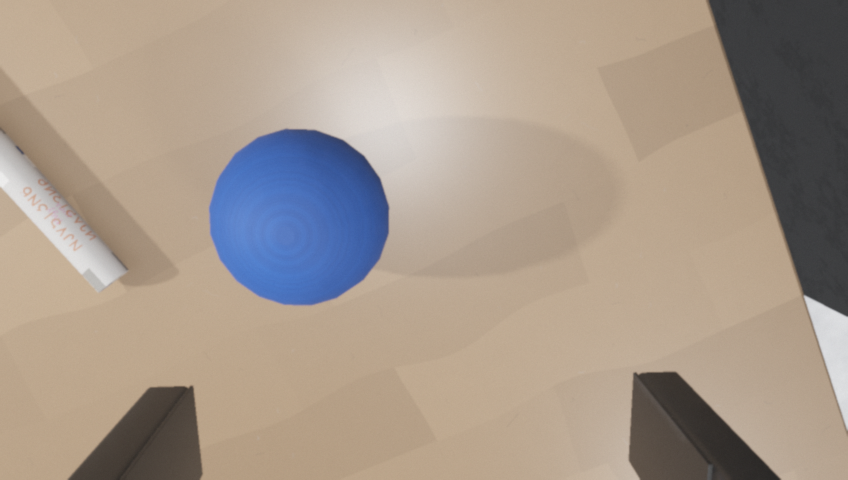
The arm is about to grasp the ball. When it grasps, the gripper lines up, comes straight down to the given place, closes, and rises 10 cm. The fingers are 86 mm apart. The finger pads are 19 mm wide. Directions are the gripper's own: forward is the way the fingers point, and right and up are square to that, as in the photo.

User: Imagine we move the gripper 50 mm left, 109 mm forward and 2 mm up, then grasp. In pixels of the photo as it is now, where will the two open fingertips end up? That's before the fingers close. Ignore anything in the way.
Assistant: (153, 275) and (392, 269)

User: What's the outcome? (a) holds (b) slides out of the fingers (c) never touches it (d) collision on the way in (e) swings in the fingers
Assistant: b
